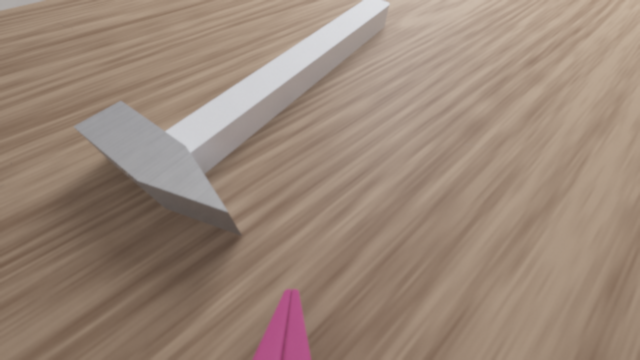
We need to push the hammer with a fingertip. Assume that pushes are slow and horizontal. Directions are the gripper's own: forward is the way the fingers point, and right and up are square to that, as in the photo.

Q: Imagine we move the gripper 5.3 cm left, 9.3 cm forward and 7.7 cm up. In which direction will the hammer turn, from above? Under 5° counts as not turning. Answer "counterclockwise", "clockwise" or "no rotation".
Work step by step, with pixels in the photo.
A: The push goes from [292, 292] to [225, 110].
In the photo, it goes mostly up.
The center of mass is at [182, 145]. Projected to the push's height, it's at [187, 153].
The push's line passes right of the center of mass.
Pushing up, right of the center of mass, turns it counterclockwise.
Answer: counterclockwise
